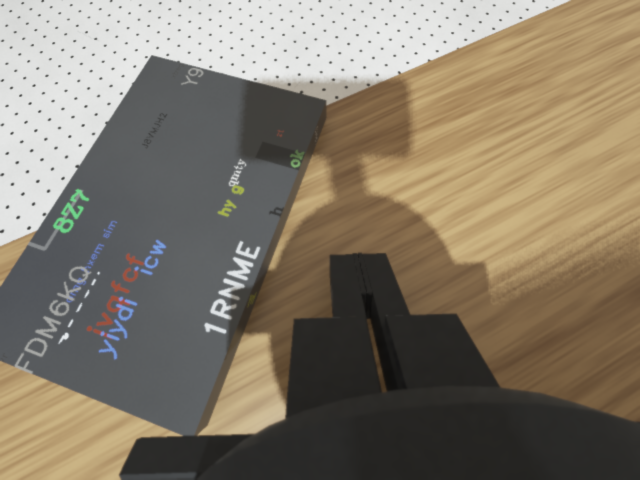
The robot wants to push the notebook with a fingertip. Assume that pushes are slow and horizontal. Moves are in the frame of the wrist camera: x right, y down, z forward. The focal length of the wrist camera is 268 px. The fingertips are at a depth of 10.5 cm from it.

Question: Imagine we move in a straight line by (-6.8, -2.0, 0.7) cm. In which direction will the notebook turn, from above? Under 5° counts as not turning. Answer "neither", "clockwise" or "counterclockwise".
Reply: neither

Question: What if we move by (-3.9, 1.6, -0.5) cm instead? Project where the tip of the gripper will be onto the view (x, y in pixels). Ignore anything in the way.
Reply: (253, 307)

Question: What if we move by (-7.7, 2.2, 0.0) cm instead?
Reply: (162, 321)

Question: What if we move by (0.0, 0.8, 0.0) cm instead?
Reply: (356, 284)

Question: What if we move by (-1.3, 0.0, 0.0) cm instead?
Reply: (323, 264)

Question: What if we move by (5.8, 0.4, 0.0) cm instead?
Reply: (504, 274)
